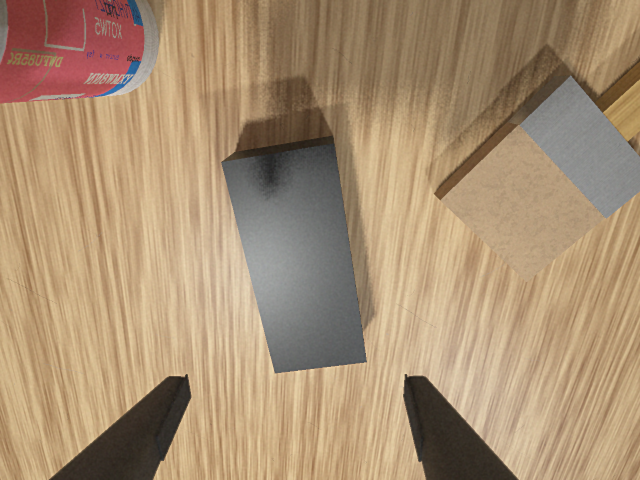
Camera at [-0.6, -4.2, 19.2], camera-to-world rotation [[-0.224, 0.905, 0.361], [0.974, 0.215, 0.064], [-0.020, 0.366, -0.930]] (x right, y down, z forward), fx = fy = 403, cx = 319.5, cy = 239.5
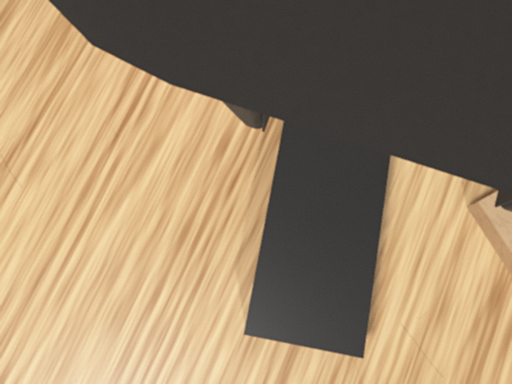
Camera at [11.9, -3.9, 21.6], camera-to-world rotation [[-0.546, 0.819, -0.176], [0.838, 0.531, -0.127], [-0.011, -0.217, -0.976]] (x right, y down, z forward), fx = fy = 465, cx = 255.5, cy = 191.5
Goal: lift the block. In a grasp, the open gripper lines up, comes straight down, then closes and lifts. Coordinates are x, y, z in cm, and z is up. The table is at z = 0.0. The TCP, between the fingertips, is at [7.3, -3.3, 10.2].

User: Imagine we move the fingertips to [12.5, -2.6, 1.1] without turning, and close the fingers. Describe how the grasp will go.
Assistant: A finger hits the block on the way in.
